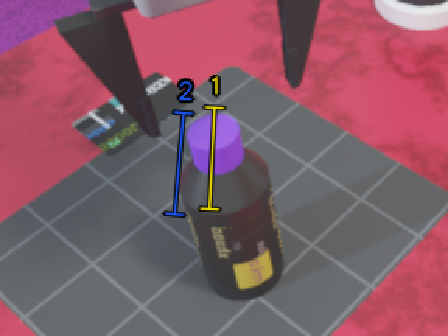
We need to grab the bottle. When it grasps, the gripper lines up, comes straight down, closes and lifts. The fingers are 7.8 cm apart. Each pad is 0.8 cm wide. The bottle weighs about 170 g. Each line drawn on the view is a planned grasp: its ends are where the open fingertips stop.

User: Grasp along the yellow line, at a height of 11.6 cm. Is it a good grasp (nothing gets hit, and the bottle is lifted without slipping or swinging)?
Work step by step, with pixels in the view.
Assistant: Open fingertips: (214, 107) and (209, 209)
Way in: clear.
The fingers overlap it by 1.6 cm from their tips.
Width at the pads: 2.7 cm
Once gripped, the pads press on it head-on.
Weight: about 170 g
Center of mass: (233, 217), 0.3 cm horizontally from the middle of where it's gripped
The pads can hold that.
Answer: Yes
